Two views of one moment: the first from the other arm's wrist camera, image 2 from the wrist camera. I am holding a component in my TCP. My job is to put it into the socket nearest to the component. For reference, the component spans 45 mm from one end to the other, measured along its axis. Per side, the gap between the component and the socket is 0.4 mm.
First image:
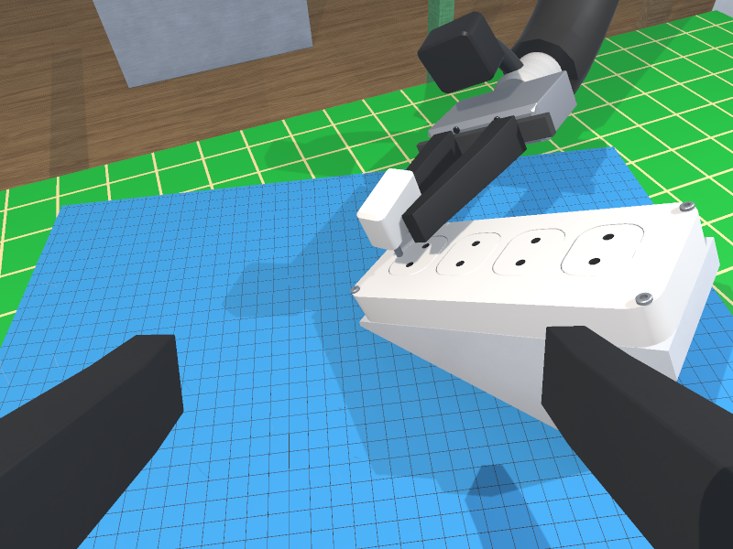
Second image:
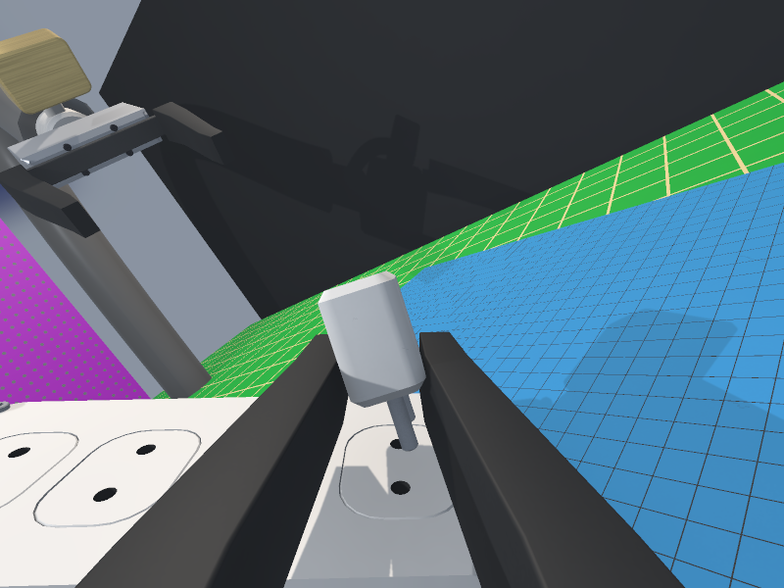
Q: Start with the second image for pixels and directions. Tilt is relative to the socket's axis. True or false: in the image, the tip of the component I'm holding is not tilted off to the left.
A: True
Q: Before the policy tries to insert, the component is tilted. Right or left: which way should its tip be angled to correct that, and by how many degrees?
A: Left, 17 degrees
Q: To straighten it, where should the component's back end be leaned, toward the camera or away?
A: It should be leaned toward the camera.
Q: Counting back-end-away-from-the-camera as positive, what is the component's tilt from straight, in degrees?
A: 11 degrees
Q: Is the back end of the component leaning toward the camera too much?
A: No
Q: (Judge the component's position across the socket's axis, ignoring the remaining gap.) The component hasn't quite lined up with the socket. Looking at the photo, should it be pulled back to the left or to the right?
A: It should be pulled back to the left.
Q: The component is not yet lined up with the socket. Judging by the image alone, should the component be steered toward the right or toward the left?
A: Toward the left
